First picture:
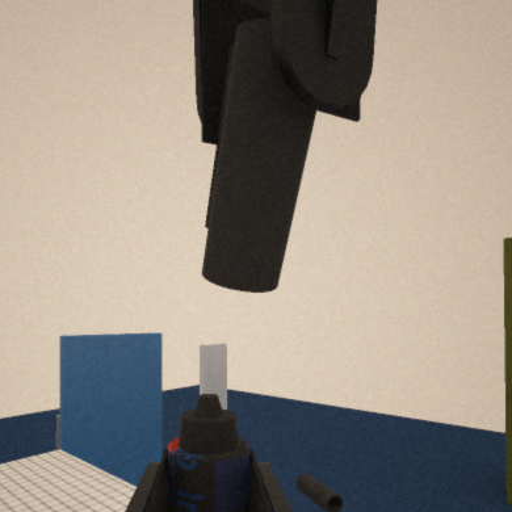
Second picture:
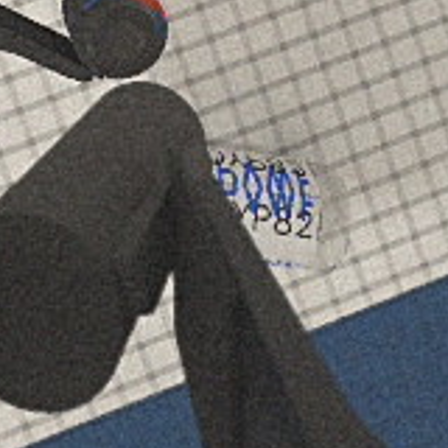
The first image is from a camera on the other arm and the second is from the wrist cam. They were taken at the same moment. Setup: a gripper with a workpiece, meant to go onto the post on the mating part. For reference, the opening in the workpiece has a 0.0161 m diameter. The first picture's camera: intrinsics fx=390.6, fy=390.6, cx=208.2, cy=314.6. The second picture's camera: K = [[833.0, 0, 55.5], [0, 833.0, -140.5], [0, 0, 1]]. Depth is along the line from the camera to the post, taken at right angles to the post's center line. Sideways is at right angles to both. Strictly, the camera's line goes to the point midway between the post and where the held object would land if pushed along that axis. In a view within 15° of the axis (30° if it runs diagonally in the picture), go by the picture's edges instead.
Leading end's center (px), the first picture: [239, 279]
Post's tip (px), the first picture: [208, 395]
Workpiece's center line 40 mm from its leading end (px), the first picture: [270, 108]
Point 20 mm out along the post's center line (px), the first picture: [208, 317]
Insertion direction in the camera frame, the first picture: [0.00, 1.00, 0.01]
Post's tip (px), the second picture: [129, 46]
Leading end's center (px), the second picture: [145, 142]
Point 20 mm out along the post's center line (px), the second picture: [147, 76]
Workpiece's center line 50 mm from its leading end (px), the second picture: [40, 295]
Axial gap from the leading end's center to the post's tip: 29.6 mm
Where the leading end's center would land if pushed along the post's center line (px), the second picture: [119, 86]
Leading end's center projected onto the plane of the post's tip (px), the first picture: [239, 394]
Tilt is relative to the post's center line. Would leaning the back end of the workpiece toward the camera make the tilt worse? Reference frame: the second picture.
Yes
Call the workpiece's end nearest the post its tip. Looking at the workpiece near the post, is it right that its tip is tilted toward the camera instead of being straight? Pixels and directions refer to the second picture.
No
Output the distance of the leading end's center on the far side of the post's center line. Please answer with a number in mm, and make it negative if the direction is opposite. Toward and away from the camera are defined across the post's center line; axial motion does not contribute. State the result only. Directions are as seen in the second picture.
6.1
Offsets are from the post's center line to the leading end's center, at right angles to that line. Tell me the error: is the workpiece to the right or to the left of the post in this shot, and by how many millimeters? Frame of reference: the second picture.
To the left, 5.5 millimeters
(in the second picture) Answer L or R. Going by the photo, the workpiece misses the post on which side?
L
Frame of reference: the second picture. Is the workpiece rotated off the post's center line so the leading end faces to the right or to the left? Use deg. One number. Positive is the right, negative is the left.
19.0
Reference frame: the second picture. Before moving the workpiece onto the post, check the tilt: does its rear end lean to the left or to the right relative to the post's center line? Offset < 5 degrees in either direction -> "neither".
Left
